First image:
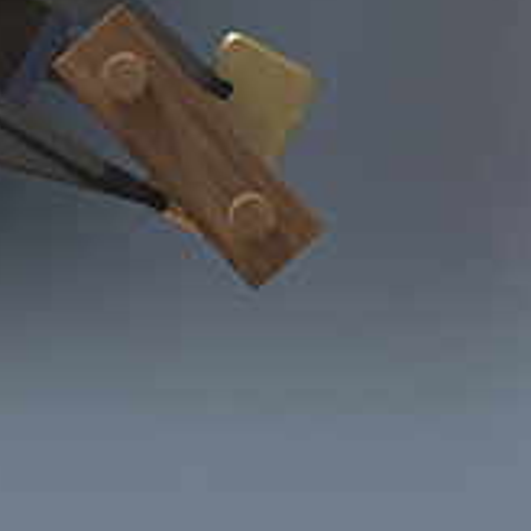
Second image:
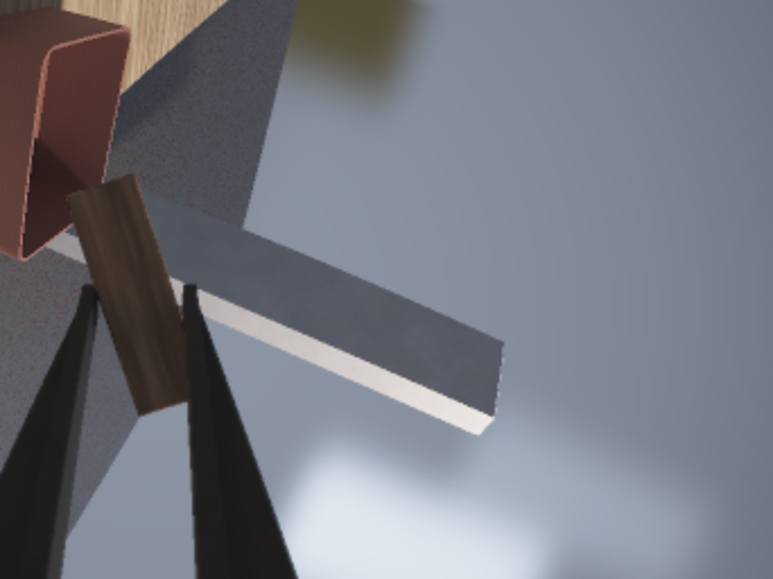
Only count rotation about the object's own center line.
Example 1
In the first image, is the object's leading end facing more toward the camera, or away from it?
toward

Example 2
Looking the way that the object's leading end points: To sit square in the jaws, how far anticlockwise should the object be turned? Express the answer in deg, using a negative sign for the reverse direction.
-18

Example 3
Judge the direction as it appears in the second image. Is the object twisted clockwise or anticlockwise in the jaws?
anticlockwise

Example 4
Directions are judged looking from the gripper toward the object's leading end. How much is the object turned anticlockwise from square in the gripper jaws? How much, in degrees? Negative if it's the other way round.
+18

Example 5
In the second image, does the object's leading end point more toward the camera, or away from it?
away
